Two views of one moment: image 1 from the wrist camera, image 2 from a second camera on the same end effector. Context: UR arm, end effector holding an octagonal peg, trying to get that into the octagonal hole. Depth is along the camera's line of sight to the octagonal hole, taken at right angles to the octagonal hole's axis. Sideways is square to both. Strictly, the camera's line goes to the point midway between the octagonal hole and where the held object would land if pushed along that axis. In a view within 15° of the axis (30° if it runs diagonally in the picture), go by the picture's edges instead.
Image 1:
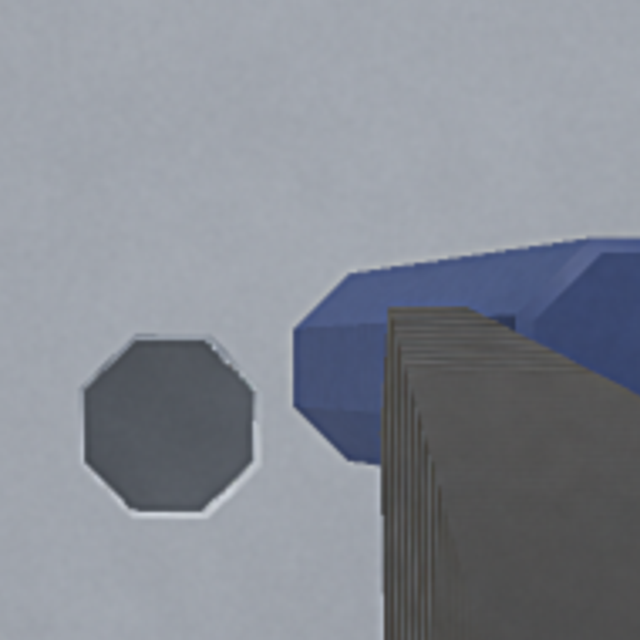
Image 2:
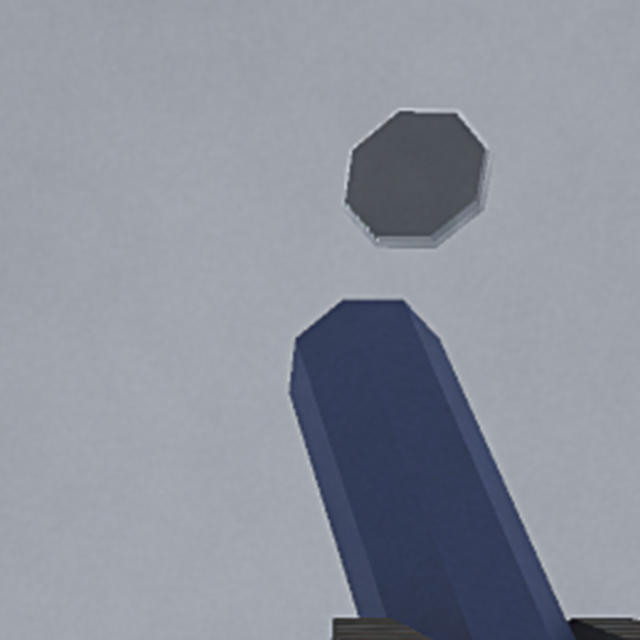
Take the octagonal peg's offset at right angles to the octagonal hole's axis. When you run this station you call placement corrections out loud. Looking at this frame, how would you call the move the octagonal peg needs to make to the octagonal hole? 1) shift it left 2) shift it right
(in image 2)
2
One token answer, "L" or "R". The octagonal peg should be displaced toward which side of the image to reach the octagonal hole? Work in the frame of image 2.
R
